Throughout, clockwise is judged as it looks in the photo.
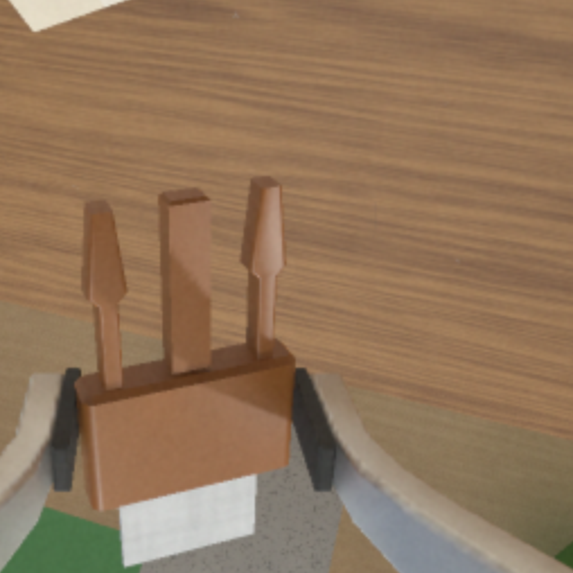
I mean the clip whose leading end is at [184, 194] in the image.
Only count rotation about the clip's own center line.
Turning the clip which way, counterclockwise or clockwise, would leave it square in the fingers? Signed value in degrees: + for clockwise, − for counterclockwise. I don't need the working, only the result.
17
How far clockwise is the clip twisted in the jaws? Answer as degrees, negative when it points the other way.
-17
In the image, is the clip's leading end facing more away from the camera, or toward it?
Toward
